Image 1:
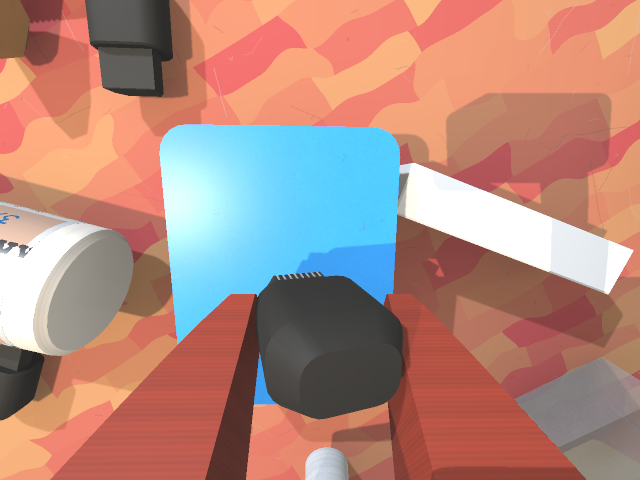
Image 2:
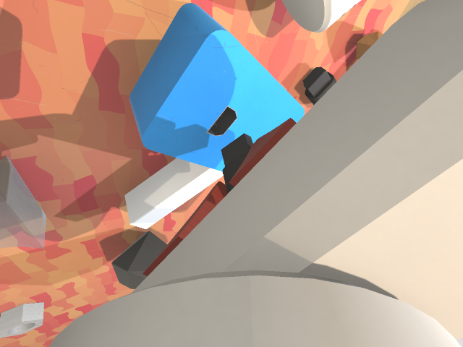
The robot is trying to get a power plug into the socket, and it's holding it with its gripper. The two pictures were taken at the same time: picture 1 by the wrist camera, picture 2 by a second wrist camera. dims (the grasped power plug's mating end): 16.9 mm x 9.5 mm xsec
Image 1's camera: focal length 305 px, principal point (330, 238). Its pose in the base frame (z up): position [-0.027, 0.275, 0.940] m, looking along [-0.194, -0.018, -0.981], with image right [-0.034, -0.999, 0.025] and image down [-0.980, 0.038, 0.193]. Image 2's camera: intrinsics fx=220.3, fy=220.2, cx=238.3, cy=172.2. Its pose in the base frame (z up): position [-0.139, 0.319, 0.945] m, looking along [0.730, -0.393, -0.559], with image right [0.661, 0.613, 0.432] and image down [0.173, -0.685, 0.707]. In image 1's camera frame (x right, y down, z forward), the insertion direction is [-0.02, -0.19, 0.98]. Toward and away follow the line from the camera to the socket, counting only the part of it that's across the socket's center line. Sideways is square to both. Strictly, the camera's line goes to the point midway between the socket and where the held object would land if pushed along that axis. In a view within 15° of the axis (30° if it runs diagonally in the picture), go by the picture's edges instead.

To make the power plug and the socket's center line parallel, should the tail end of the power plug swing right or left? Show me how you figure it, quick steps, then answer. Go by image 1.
Tip at (297, 291)
30 mm back along its center line: (335, 353)
If it were straight, that would be at (281, 359)
The difference has a component of 51.6 px right
At about 6.17 px/mm, that's 51.6 / 6.17 = 8.4 mm
Its tail end leans asin(8.4 / 30) = 16° that way, so its tip points left
Final answer: left
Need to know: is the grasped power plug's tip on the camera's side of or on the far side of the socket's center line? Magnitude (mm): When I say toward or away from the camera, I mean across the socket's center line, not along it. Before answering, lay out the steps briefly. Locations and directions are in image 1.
Image 1: tip at (297, 291), socket at (289, 304)
Image 2: tip at (237, 144), socket at (223, 123)
Let g be the gap along the axis, d the offset away from image 1's camera, and s the offset to the right in image 1
s ≈ 1.1 mm
In image 1 it looks -3.8 mm out along the axis: 0.41 g + 0.91 d - 0.01 s = -3.8
In image 2 it looks 13.3 mm out along the axis: 0.69 g - 0.72 d + 0.09 s = 13.3
Solving: g = 10.1 mm, d = -8.7 mm
Final answer: 8.7 mm to the camera's side
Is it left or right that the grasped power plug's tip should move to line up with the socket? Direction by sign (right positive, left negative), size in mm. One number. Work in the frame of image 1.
-1.1
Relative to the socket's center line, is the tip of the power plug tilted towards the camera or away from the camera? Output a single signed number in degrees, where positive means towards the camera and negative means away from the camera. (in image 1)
-5
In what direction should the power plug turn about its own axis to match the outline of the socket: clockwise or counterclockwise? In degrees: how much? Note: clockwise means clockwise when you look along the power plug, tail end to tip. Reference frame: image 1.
0°
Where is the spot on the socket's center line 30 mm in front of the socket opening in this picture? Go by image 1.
(273, 366)
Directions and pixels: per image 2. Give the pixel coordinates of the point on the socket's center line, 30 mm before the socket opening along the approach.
(249, 161)
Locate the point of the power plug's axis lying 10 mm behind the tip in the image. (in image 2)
(242, 159)
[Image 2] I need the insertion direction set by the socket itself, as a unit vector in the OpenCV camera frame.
[-0.43, -0.71, 0.56]
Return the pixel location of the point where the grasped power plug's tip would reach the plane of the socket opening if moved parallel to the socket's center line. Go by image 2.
(230, 132)
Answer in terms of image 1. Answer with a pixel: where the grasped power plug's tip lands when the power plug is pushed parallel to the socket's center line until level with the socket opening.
(300, 278)
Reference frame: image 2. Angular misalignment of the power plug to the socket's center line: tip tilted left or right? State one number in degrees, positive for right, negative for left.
15
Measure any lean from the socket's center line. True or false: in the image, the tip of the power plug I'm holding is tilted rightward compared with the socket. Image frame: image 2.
True
